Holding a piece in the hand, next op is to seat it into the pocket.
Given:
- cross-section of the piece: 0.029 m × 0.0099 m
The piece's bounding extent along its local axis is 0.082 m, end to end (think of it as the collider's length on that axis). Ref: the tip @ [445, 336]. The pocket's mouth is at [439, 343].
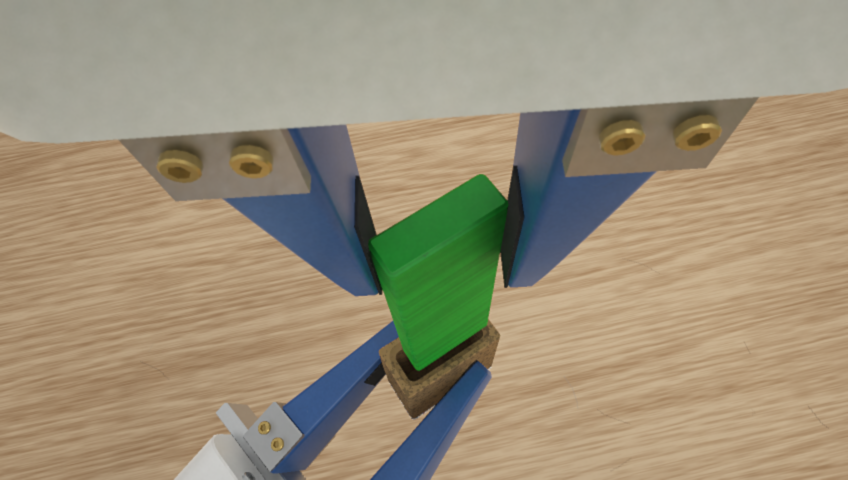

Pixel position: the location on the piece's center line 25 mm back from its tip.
[444, 312]
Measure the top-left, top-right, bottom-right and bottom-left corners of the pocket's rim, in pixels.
[392, 353], [466, 306], [486, 333], [411, 382]
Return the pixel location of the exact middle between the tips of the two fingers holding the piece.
[441, 269]
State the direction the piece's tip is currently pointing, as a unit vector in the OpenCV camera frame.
[0.05, 0.44, 0.89]
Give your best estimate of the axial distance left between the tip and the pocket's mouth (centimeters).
0.58
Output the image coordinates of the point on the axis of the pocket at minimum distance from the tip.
[439, 337]
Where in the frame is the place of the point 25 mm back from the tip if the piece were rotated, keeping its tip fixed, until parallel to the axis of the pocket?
[446, 308]
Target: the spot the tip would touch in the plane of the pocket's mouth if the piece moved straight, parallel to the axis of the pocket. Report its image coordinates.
[445, 341]
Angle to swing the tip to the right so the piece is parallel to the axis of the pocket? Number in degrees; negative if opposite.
-1
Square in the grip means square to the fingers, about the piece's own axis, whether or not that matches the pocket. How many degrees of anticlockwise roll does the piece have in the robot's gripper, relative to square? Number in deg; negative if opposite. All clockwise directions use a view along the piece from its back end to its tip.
31
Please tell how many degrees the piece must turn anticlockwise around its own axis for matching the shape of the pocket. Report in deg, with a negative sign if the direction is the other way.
0
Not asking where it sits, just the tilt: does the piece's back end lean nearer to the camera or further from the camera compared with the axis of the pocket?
nearer
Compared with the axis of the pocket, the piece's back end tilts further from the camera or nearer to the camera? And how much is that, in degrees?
3° nearer
